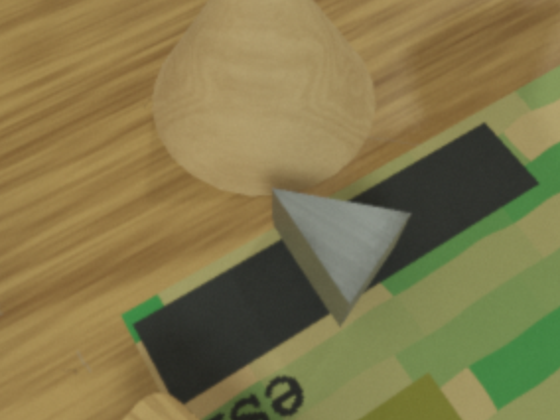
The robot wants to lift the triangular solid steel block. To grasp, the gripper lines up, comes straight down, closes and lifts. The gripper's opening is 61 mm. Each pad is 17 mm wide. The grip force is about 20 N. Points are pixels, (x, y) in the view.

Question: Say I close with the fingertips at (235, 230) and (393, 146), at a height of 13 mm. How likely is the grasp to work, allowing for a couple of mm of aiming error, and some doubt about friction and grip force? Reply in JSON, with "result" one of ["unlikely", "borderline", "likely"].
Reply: {"result": "likely"}
